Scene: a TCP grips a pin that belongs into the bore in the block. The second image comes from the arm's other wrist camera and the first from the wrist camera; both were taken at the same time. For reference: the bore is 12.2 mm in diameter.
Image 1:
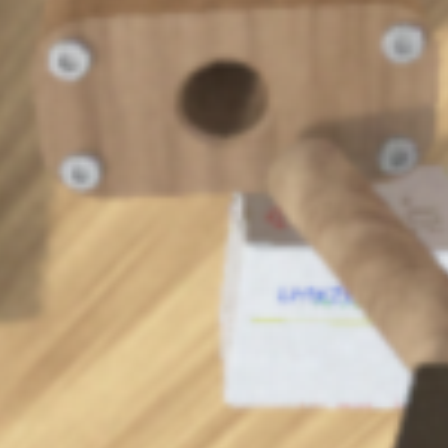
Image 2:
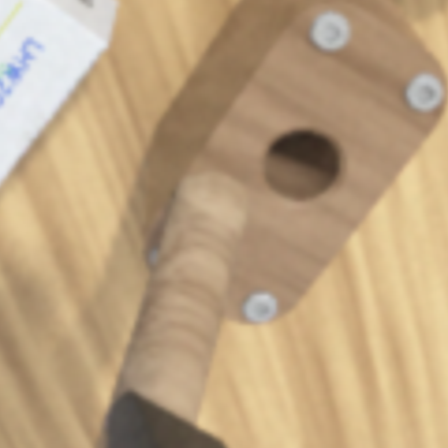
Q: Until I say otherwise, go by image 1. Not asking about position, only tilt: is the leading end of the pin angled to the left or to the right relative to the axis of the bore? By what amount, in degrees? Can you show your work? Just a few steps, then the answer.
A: Leading end at (304, 173)
30 mm back along its center line: (412, 300)
If it were straight, that would be at (330, 309)
The difference has a component of 84.2 px to the right
At about 8.4 px/mm, that's 84.2 / 8.4 = 10.0 mm
Its tail end leans asin(10.0 / 30) = 19° that way, so its leading end points to the left
Final answer: Left, 19 deg
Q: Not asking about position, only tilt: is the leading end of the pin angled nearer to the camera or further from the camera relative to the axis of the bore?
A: Nearer
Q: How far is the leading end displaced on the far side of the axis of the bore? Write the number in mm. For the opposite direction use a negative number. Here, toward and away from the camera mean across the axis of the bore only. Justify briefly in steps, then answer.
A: Image 1: leading end at (304, 173), bore at (225, 103)
Image 2: leading end at (212, 200), bore at (302, 168)
Let g be the gap along the axis, d the offset away from image 1's camera, and s the offset to the right in image 1
s ≈ 9.3 mm
In image 1 it looks 10.7 mm out along the axis: 0.49 g + 0.87 d - 0.05 s = 10.7
In image 2 it looks 1.1 mm out along the axis: 0.44 g - 0.6 d + 0.67 s = 1.1
Solving: g = 3.3 mm, d = 11.0 mm
Final answer: +11.0
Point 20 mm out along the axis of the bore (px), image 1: (233, 182)
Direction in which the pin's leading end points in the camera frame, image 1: [-0.34, -0.43, 0.84]
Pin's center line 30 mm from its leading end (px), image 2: (170, 352)
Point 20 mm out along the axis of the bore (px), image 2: (318, 230)
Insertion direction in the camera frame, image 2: [0.01, -0.44, 0.90]
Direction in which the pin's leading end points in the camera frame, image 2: [0.22, -0.66, 0.72]
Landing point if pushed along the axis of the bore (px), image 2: (212, 190)
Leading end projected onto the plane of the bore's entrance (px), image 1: (302, 160)
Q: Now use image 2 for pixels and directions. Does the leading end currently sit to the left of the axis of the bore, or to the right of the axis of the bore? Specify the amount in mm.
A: Left, 14.4 mm
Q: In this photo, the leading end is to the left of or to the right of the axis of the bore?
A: Left
